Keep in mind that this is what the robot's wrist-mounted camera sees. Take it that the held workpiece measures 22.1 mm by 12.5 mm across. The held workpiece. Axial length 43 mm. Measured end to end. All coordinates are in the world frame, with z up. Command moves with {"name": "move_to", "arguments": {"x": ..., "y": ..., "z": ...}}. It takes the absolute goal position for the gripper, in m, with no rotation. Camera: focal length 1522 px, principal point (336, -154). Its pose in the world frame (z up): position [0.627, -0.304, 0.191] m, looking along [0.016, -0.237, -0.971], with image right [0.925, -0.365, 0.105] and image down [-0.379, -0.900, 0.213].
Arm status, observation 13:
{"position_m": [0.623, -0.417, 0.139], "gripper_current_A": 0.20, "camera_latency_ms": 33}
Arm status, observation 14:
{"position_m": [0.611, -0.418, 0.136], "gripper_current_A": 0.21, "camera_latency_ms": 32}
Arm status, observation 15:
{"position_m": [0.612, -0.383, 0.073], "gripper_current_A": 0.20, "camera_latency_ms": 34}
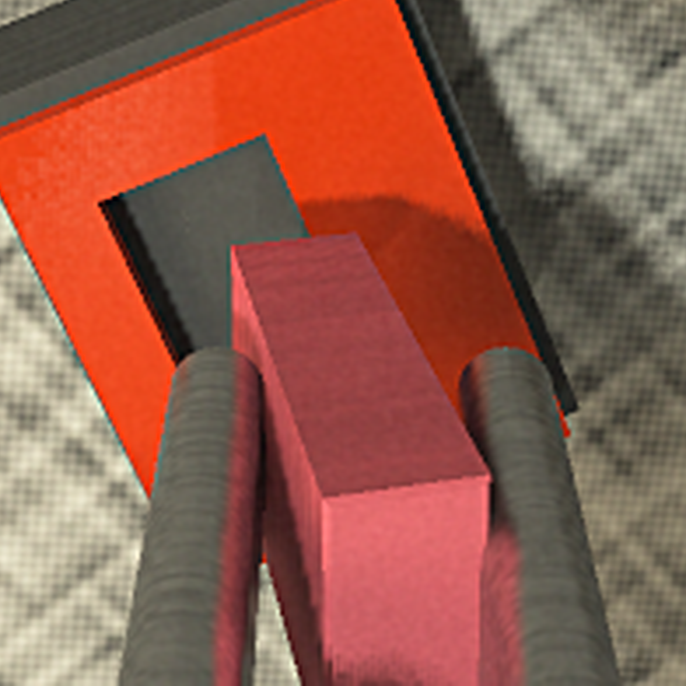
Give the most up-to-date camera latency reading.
34 ms

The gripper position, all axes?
[0.612, -0.383, 0.073]

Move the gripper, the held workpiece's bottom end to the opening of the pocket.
{"name": "move_to", "arguments": {"x": 0.606, "y": -0.384, "z": 0.054}}
